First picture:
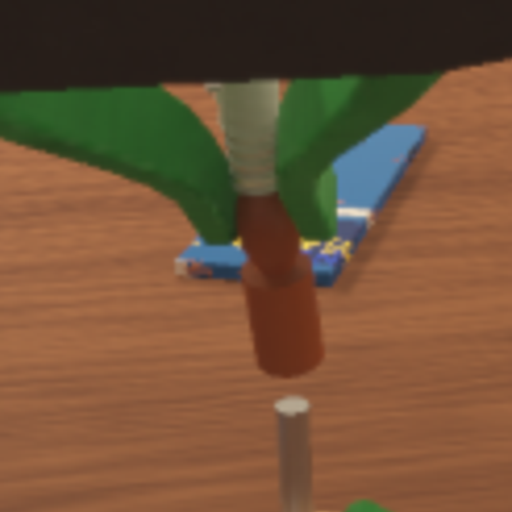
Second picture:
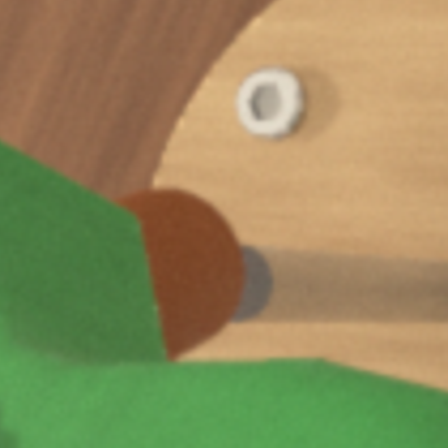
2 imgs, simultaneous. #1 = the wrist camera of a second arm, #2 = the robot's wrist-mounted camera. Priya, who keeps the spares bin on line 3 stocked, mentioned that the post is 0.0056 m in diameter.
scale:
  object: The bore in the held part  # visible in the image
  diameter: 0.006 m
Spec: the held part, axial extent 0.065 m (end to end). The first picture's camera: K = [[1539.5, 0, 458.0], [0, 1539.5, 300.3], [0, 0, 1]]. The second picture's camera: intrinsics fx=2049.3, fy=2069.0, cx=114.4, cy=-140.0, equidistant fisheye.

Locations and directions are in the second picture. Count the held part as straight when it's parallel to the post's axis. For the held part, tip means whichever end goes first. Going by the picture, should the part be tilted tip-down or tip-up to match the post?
tip-down

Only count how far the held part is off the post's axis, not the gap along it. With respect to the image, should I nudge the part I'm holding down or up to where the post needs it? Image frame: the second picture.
down

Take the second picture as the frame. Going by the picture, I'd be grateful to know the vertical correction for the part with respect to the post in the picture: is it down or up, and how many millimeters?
Down, 0.7 mm

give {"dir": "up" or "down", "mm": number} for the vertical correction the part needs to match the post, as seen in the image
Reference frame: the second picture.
{"dir": "down", "mm": 0.7}

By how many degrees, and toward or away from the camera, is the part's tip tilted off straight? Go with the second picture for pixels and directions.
8 degrees, away from the camera.

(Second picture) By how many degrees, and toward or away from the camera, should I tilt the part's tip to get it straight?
8 degrees, toward the camera.

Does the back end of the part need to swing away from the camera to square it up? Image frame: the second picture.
Yes

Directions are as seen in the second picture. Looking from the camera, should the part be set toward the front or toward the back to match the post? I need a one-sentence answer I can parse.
It should be set toward the front.

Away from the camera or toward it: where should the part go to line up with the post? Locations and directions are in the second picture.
Toward it
